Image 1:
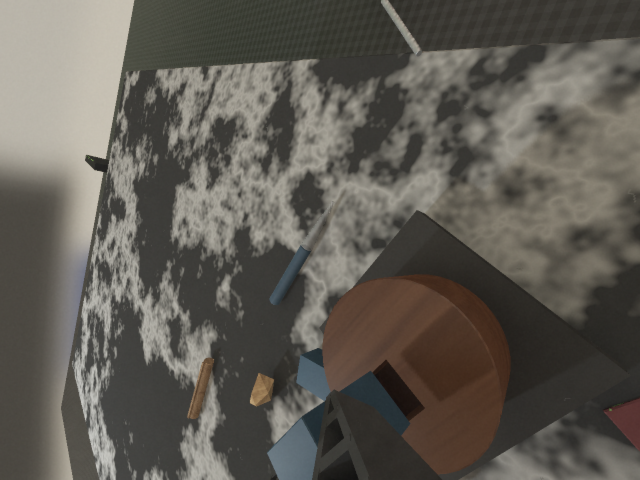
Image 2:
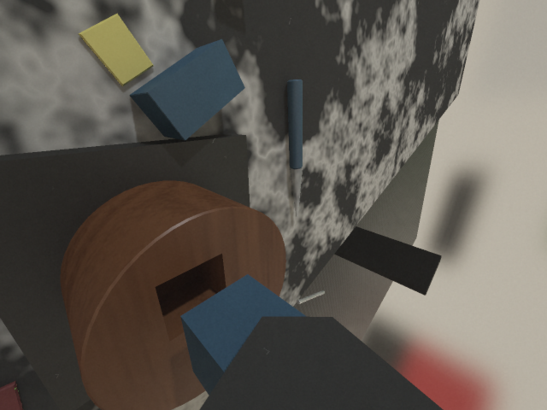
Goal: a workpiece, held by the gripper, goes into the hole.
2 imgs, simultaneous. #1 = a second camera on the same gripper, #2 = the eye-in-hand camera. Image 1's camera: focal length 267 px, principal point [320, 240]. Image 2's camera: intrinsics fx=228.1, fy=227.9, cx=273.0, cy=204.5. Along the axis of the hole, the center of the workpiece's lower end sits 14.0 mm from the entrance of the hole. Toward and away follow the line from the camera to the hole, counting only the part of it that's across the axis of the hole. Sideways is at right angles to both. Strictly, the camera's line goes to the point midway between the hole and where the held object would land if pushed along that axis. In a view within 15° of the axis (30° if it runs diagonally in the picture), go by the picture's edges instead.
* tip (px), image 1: [372, 410]
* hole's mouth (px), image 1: [387, 397]
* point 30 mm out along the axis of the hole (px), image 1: [351, 430]
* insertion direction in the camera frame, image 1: [0.63, 0.07, 0.78]
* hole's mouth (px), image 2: [197, 295]
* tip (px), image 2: [220, 320]
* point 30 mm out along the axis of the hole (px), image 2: [256, 357]
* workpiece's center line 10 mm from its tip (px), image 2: [241, 341]
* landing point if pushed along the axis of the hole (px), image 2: [197, 295]
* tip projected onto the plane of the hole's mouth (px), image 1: [387, 396]
